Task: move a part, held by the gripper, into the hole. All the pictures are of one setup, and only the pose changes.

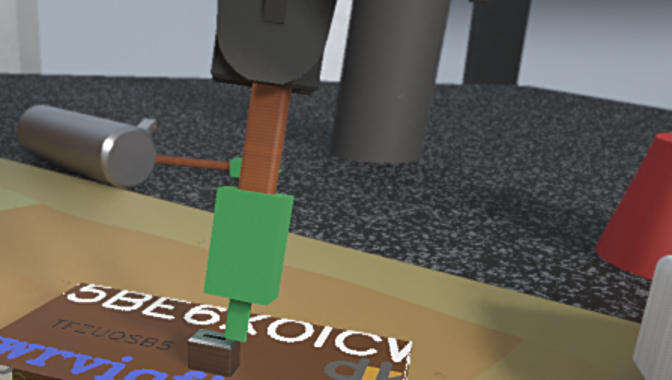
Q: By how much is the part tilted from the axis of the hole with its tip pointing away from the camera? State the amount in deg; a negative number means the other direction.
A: -9
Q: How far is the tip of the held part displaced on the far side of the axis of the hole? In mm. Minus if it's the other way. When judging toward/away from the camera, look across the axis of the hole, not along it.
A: -1.3
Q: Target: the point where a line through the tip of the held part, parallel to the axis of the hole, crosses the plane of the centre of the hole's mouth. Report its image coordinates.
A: (234, 341)

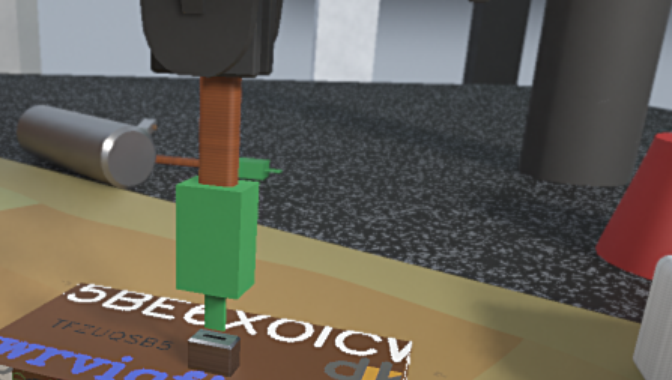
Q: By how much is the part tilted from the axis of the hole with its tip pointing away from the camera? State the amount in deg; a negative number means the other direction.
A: 0
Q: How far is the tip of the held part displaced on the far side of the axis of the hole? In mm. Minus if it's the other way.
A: 0.0
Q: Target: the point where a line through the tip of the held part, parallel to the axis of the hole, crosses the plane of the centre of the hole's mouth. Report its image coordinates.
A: (214, 337)

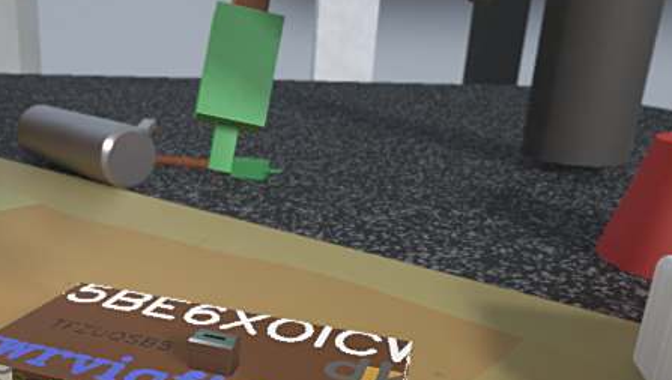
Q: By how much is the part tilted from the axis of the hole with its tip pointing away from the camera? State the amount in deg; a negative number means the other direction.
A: -17
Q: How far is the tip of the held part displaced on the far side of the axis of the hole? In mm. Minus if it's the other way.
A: +3.7
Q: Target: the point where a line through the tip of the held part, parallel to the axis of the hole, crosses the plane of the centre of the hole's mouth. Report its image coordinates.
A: (215, 327)

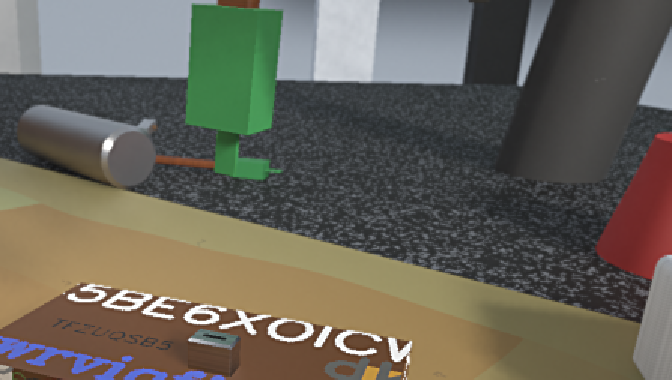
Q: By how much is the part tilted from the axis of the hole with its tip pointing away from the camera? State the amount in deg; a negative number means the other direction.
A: +4
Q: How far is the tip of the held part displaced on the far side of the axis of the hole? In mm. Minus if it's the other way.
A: +2.6
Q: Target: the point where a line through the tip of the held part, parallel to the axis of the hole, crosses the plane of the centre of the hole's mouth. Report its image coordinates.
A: (220, 330)

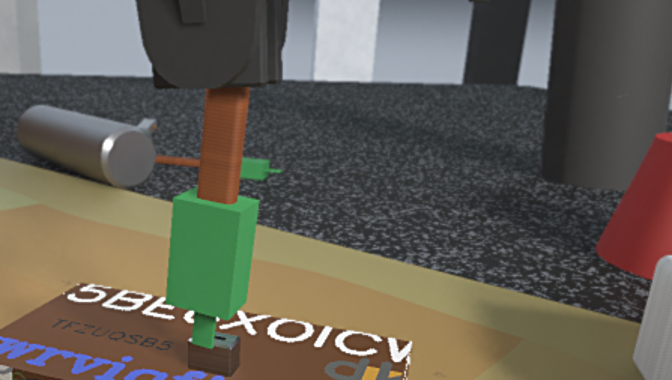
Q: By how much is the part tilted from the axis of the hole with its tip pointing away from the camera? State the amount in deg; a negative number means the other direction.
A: +2
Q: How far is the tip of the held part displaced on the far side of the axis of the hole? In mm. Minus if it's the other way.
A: -3.7
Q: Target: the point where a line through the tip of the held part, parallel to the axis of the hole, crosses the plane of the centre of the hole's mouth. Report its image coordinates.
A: (202, 346)

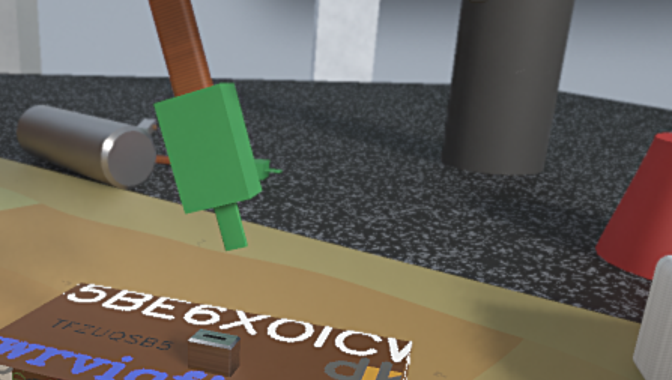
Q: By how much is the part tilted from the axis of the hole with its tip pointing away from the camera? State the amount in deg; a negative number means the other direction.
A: -9
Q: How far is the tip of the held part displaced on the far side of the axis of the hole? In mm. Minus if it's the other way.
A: -1.2
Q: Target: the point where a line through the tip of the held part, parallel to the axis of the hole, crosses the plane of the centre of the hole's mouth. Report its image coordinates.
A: (233, 340)

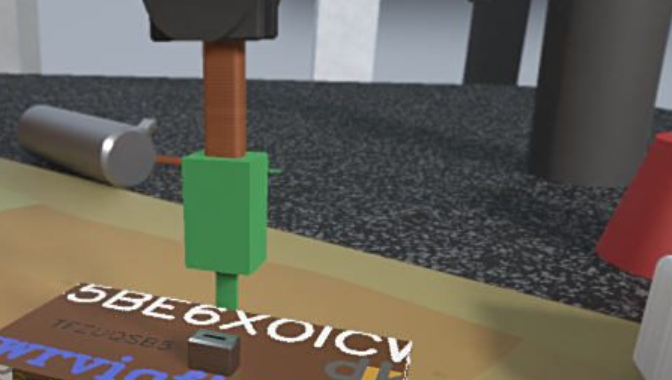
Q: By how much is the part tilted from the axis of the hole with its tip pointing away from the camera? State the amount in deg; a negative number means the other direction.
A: 0
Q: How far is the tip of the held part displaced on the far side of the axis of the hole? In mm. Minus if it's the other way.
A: -2.4
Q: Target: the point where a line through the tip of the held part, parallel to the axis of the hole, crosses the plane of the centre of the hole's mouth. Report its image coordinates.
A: (226, 343)

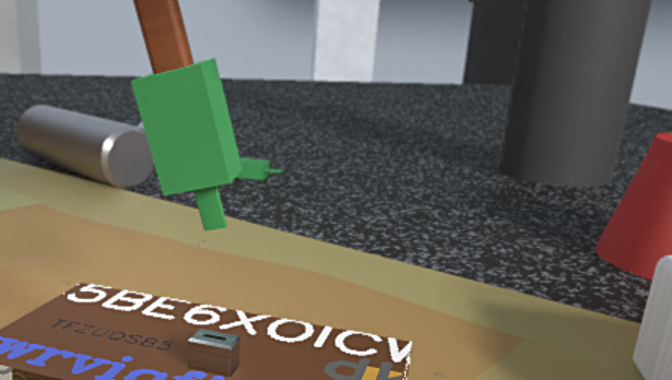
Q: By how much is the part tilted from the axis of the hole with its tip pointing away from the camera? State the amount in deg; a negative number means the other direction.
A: 0
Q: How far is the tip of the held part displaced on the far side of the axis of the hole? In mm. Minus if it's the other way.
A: -1.4
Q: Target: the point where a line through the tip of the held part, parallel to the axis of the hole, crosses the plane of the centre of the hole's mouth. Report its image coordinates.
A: (213, 340)
